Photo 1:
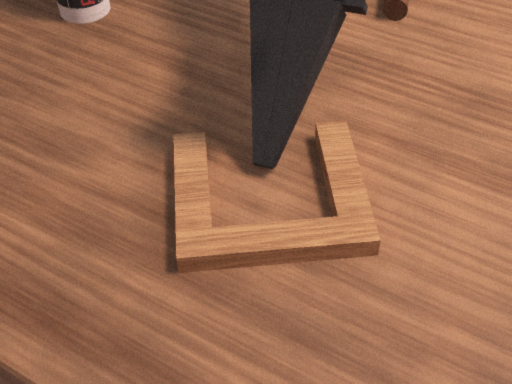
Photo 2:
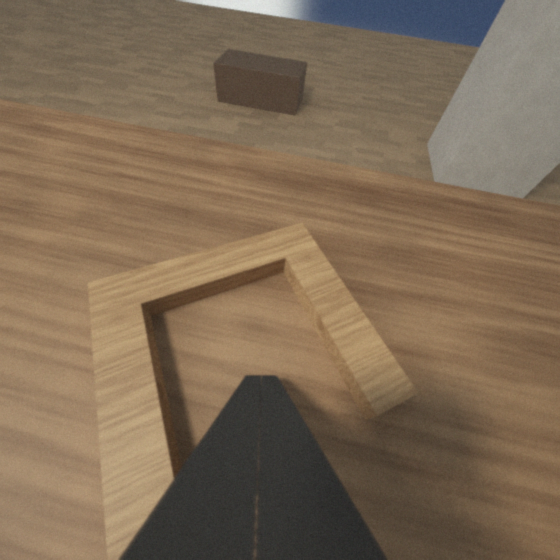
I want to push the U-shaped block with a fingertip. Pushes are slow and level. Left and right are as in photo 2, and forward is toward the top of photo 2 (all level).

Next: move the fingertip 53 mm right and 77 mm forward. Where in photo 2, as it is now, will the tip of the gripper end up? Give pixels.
(349, 258)

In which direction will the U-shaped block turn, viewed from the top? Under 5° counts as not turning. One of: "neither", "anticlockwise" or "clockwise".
anticlockwise

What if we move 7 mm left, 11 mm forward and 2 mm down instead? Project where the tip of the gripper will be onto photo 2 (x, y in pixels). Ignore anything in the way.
(247, 362)
